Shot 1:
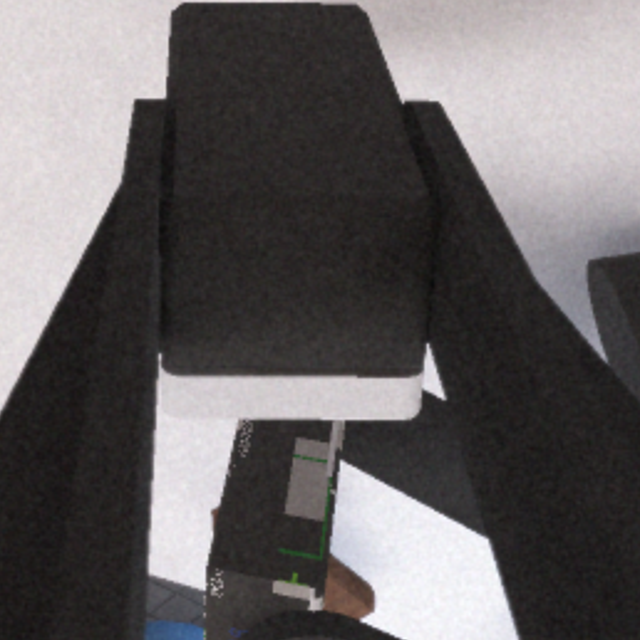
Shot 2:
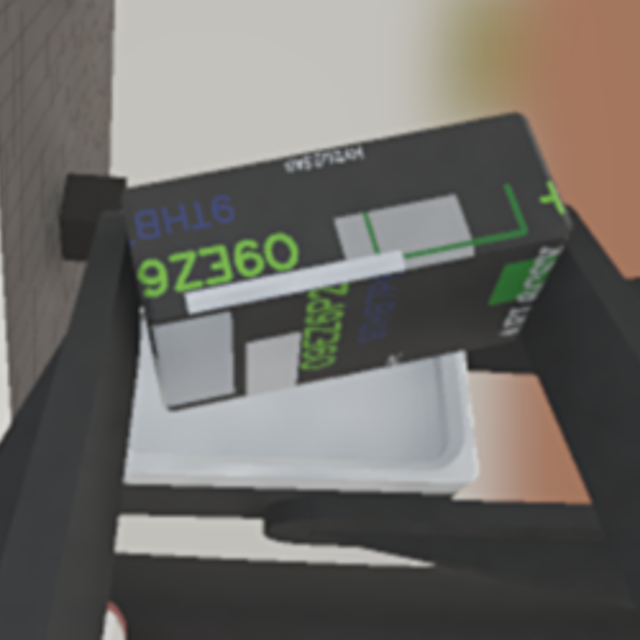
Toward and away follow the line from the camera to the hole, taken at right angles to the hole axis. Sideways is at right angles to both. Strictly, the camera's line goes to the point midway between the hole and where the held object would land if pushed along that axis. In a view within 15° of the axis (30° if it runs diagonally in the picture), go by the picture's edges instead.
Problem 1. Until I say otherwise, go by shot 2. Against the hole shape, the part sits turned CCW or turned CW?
CCW

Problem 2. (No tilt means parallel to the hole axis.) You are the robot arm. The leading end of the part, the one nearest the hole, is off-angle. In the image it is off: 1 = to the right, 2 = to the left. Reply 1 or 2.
1

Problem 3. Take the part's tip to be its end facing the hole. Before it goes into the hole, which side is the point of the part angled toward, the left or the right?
It's angled toward the right.

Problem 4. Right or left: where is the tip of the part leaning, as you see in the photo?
right

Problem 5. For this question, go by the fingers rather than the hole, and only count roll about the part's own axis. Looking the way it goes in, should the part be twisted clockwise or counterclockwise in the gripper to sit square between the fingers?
It should be twisted clockwise in the gripper.

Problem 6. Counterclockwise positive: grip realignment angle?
-12°

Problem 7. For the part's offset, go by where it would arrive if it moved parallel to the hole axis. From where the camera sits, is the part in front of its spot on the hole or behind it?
in front
